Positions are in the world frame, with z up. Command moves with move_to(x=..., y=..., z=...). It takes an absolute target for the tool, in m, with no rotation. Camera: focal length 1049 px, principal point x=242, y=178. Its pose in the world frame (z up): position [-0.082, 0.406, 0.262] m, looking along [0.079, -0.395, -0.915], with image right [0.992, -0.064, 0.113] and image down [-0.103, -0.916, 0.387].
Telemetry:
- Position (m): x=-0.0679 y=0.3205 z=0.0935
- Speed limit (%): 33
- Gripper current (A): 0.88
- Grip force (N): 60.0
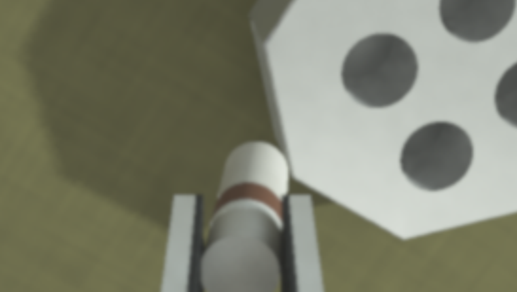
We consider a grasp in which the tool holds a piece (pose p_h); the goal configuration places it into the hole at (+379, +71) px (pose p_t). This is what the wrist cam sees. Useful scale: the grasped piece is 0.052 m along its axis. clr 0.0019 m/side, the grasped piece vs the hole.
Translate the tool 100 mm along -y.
move_to(x=-0.0679, y=0.2205, z=0.0935)
